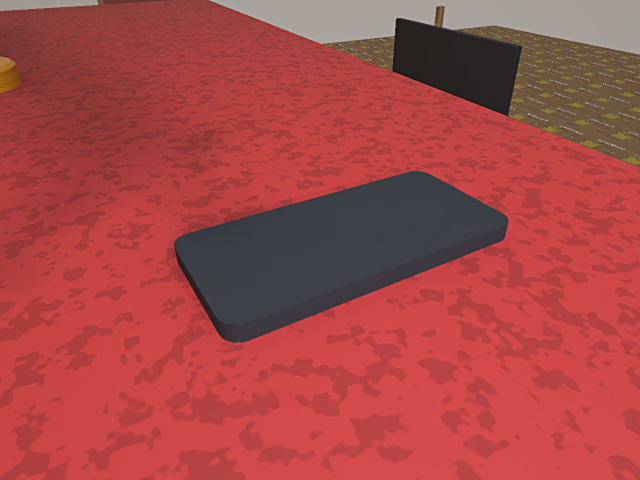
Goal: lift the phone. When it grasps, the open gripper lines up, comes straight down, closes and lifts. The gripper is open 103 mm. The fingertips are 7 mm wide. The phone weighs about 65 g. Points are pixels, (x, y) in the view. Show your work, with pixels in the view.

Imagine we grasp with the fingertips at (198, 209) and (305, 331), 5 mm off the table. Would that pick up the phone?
Way in: clear.
The fingers overlap it by 3 mm from their tips.
Width at the pads: 68 mm
Once gripped, the pads press on it about 5° from head-on.
Weight: about 65 g
Center of mass: (346, 237), 48 mm horizontally from the middle of where it's gripped
The pads can hold that.
Answer: Yes
